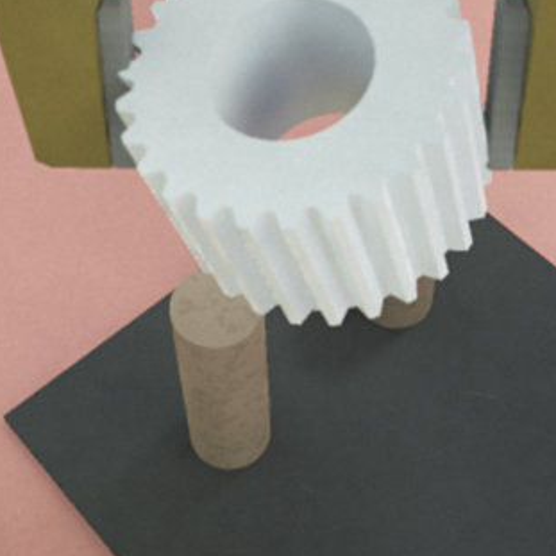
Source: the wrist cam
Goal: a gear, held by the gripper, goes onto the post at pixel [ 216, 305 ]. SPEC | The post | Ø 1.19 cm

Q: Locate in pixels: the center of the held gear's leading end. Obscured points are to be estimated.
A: (332, 178)
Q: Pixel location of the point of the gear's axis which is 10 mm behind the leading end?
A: (310, 122)
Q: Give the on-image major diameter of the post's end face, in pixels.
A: 94
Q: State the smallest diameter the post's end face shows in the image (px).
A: 80
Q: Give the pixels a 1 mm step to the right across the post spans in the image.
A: 8.0
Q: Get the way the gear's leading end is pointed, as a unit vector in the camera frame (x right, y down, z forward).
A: [0.23, 0.53, 0.82]
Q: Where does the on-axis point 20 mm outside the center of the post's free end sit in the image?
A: (206, 212)
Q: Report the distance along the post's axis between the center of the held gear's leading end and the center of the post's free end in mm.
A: 40.8 mm
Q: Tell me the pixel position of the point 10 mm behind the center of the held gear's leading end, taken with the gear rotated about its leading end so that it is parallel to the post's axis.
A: (333, 108)
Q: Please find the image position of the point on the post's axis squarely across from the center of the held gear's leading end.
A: (192, 90)
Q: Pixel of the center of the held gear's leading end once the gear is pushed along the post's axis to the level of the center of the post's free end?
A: (327, 385)
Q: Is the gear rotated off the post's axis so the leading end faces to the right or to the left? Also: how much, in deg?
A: 12.2° right
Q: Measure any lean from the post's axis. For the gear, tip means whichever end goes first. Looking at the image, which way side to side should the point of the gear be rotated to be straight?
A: Left
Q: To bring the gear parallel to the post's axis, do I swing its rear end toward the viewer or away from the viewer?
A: Away
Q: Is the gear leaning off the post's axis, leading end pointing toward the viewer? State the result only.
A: No
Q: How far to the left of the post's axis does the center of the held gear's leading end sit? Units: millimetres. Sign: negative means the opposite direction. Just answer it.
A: -13.1
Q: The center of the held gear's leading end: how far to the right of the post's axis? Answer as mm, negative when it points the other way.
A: +13.1
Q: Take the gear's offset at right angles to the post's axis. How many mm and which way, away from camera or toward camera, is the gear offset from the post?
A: 11.8 mm toward the camera.
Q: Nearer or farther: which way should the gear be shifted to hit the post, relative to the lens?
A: Farther
